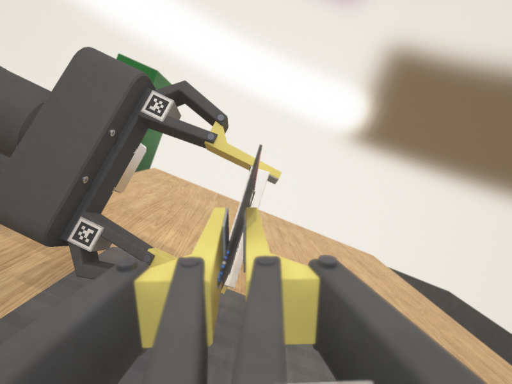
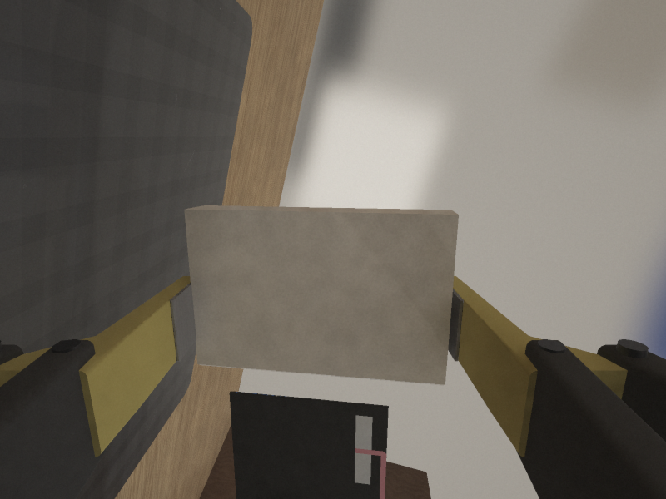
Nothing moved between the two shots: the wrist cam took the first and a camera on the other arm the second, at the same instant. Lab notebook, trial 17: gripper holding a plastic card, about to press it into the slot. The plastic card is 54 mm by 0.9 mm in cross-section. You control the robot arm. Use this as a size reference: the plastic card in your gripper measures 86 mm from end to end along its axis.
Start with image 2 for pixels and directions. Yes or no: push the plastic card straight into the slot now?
Yes. It's lined up and straight, so push it straight in.
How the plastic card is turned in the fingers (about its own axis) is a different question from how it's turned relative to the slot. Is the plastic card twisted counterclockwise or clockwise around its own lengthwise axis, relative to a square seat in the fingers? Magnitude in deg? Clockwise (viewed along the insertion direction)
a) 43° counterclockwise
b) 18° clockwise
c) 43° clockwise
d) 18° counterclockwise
b
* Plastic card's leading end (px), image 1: (240, 232)
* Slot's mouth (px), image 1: (241, 232)
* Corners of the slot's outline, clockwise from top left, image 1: (252, 191), (255, 192), (229, 274), (226, 273)
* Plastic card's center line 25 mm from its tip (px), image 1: (239, 231)
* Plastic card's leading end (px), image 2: (306, 398)
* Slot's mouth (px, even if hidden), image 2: (306, 364)
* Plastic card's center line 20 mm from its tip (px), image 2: (307, 450)
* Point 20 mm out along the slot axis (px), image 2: (307, 418)
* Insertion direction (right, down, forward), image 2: [0.00, -0.97, -0.23]
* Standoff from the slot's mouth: 12.5 mm
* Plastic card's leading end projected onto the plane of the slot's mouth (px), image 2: (306, 364)
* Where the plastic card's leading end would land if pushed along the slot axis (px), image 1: (241, 232)
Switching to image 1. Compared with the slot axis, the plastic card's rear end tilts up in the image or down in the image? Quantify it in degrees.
0°
